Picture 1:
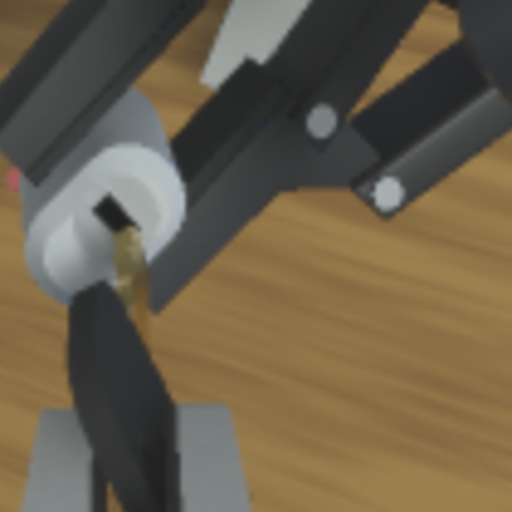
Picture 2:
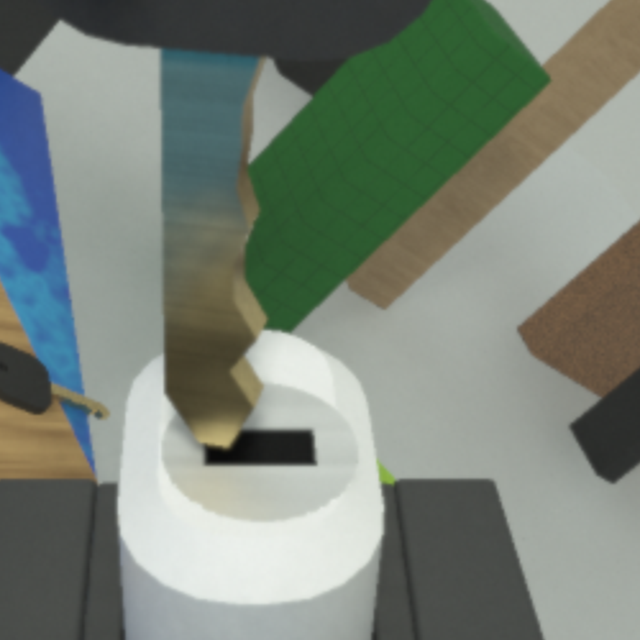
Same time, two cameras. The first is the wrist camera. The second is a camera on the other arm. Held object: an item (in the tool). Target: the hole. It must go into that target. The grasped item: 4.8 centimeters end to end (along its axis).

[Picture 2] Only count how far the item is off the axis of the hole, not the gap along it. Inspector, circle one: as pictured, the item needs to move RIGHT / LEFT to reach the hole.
Right
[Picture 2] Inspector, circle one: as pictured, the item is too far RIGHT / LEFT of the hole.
Left
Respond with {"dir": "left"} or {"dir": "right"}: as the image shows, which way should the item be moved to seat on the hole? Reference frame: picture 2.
{"dir": "right"}
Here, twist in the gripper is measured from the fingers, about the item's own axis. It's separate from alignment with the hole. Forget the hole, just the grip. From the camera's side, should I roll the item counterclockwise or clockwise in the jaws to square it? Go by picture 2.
clockwise
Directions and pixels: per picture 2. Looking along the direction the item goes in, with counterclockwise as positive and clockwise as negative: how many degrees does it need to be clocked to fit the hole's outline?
15°
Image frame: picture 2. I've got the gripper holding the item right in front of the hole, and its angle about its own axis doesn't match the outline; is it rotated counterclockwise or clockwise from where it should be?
It's rotated 15° clockwise from where it should be.
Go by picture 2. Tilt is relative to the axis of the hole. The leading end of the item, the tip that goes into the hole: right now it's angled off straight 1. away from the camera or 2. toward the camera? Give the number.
2
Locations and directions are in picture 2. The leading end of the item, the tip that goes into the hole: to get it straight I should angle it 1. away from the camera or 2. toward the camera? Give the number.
1
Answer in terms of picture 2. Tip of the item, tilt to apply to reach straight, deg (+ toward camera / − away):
-8°
